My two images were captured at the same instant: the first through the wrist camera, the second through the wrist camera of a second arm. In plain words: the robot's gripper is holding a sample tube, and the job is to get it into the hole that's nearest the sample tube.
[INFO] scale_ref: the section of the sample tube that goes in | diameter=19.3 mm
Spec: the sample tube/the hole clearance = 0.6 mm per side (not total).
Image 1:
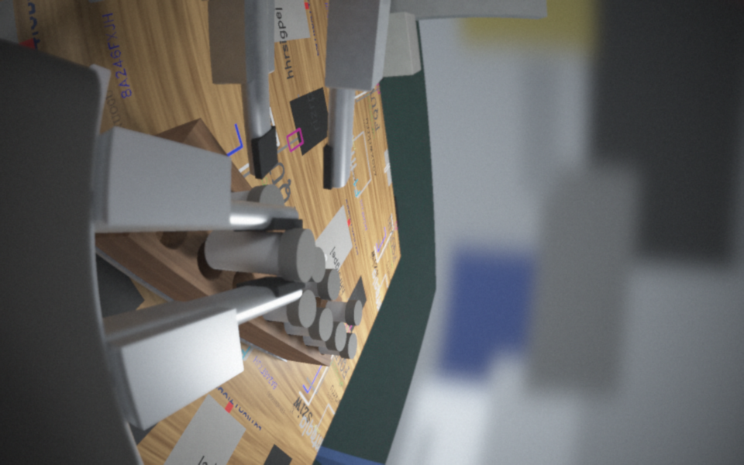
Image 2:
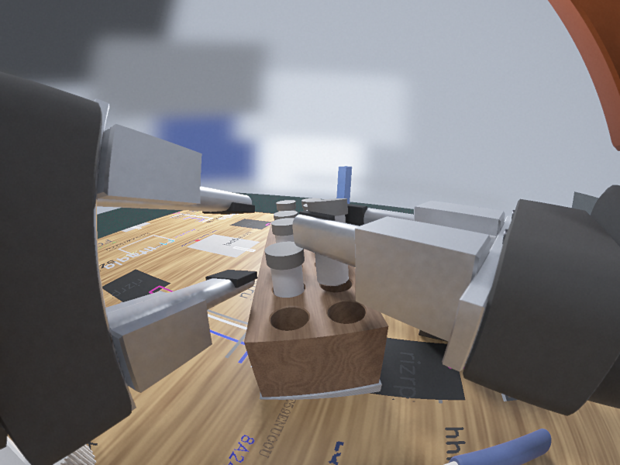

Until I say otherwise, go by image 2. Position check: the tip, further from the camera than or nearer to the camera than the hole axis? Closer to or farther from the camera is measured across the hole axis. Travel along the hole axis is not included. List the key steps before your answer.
Image 2: tip at (332, 280), hole at (336, 283)
Image 1: tip at (215, 248), hole at (212, 259)
Let g be the gap along the axis, d the offset away from image 2's camera, and s the offset to the right in image 2
s ≈ -2.0 mm
In image 2 it looks 1.8 mm out along the axis: 0.86 g + 0.5 d = 1.8
In image 1 it looks -5.1 mm across the axis (down is positive): 0.62 d + 0.79 s = -5.1
Solving: g = 5.4 mm, d = -5.7 mm
Answer: Nearer
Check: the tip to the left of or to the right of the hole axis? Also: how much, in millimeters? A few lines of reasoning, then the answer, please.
Tip at (332, 280), hole at (336, 283)
Gap along the axis ≈ 5.4 mm
Pushed straight in, it lands at (333, 288)
Its miss has a component of 3.2 px to the left
Scale that way ≈ 1.58 px/mm
Offset = 3.2 / 1.58 = 2.0 mm
Answer: 2.0 mm left
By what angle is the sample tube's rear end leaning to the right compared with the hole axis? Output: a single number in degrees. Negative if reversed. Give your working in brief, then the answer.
Tip at (332, 280)
30 mm back along its center line: (329, 232)
If it were straight, that would be at (331, 234)
The difference has a component of 1.9 px to the left
At about 1.74 px/mm, that's 1.9 / 1.74 = 1.1 mm
Its rear end leans asin(1.1 / 30) = 2° that way, so its tip points to the right
Answer: -2
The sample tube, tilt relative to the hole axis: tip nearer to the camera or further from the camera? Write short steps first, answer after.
If it were straight, the sample tube would be seen about 61° from end-on
It's seen about 68° from end-on
Its rear end leans 68 - 61 = 7° further from the camera, so its tip points nearer to the camera
Answer: Nearer
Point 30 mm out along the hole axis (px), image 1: (258, 260)
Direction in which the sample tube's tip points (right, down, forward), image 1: [-0.99, -0.05, 0.15]
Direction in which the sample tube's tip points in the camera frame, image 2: [0.09, 0.98, 0.17]
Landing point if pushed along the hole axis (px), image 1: (208, 248)
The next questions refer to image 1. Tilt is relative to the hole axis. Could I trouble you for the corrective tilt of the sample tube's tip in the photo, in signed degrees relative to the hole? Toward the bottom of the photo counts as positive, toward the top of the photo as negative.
+3°
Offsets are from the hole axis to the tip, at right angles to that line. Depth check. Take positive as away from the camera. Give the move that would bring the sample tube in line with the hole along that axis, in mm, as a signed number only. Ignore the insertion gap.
+3.1
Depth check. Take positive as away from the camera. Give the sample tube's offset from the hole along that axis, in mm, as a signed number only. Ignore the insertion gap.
-3.1
